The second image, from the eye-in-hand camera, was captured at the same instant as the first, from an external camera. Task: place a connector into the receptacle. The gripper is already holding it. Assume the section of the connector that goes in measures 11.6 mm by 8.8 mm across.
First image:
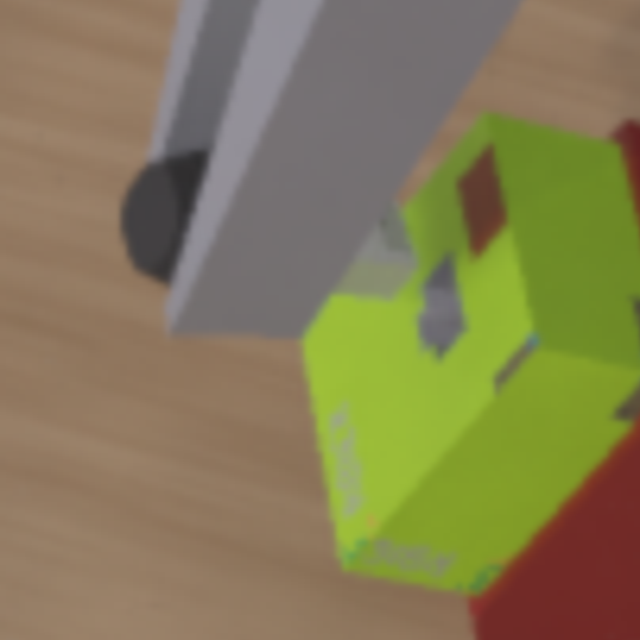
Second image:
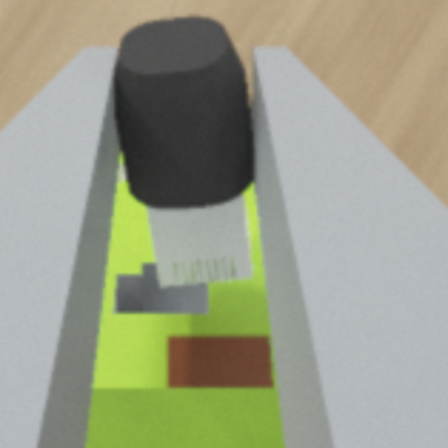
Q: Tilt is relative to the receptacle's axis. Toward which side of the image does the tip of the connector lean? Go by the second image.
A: Right
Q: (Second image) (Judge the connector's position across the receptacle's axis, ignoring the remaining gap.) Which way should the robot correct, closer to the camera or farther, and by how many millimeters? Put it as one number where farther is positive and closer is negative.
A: +2.4 mm
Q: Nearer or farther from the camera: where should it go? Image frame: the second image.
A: farther
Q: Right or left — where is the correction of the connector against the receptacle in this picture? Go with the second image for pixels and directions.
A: Left
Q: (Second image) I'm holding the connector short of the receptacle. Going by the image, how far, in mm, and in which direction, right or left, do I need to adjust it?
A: 5.8 mm, left
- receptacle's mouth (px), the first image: (443, 306)
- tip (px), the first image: (394, 245)
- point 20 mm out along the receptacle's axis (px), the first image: (296, 273)
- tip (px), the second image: (206, 265)
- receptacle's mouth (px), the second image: (161, 294)
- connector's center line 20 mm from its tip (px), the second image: (187, 138)
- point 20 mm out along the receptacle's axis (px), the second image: (159, 173)
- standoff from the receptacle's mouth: 7.2 mm
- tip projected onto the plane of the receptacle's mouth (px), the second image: (205, 307)
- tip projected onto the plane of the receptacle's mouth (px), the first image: (446, 257)
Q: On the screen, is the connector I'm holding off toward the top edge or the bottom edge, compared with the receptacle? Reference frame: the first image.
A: top
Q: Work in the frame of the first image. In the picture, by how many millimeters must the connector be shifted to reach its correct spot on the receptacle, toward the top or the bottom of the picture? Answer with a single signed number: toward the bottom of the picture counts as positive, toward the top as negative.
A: +5.8 mm
